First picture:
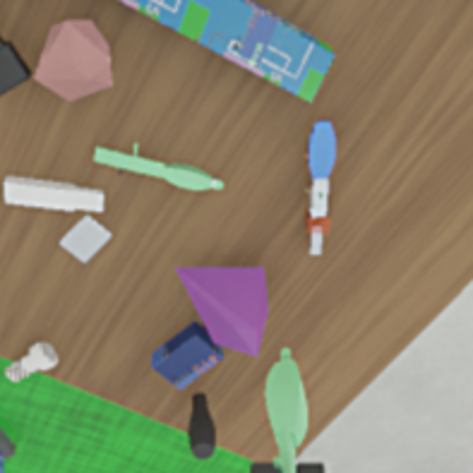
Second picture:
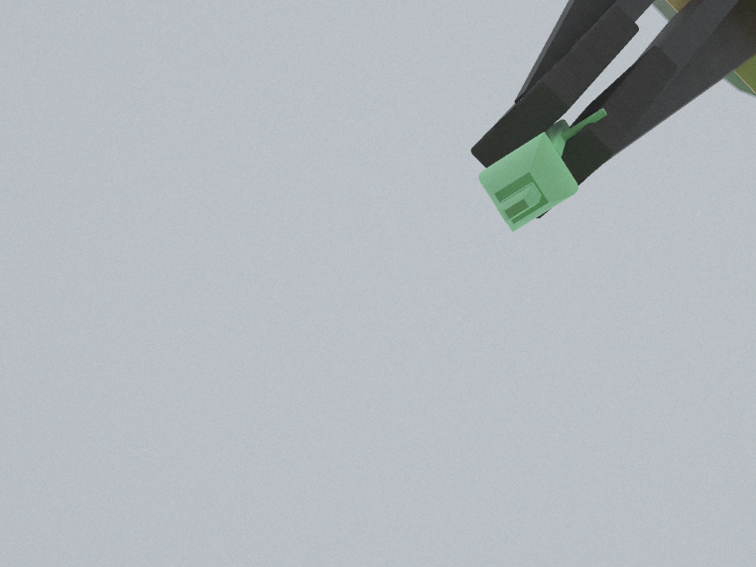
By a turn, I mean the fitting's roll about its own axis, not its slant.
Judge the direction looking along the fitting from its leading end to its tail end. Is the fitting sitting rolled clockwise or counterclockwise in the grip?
Clockwise
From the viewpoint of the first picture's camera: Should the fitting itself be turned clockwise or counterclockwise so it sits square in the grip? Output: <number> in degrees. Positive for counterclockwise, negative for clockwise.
-12
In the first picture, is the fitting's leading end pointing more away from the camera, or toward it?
Away
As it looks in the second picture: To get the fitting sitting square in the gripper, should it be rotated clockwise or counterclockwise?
Counterclockwise
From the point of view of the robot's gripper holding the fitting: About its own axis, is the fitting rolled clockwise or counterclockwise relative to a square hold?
Counterclockwise
